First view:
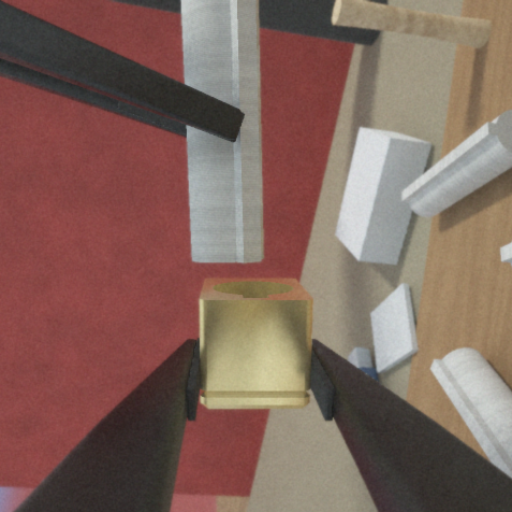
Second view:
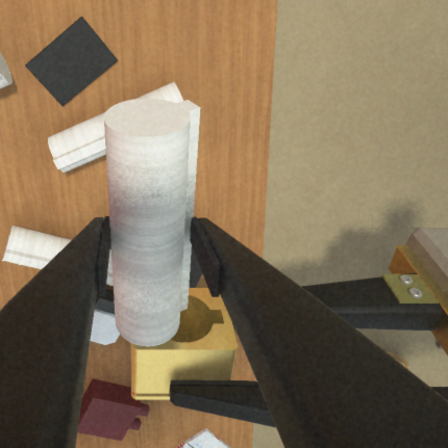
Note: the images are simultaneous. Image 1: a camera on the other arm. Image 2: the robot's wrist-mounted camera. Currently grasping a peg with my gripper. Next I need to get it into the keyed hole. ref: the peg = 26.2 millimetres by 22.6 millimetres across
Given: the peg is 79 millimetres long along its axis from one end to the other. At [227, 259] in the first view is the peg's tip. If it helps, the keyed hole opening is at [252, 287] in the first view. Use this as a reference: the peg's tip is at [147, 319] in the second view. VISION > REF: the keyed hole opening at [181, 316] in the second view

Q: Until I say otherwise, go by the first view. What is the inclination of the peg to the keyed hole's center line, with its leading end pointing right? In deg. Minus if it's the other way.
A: 2
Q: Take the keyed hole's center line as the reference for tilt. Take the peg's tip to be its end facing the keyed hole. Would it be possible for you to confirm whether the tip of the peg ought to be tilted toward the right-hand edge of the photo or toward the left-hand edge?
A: It ought to be tilted toward the left-hand edge.
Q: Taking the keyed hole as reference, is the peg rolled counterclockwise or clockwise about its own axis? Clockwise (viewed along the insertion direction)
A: counterclockwise
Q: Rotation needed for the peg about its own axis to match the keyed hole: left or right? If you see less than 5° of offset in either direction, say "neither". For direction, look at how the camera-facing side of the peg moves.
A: left
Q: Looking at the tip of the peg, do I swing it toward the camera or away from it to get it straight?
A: Away
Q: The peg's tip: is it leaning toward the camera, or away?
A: toward
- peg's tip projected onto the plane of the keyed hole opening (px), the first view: [227, 280]
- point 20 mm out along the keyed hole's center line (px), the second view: [185, 276]
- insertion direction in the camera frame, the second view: [-0.01, 0.86, 0.51]
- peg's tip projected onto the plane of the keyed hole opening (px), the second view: [146, 332]
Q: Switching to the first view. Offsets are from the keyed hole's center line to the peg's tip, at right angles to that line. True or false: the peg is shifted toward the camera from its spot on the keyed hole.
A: False
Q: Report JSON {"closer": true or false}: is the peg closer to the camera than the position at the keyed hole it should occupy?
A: {"closer": false}
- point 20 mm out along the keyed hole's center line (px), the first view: [253, 218]
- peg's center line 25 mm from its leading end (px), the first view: [225, 177]
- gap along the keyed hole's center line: 0.68 cm
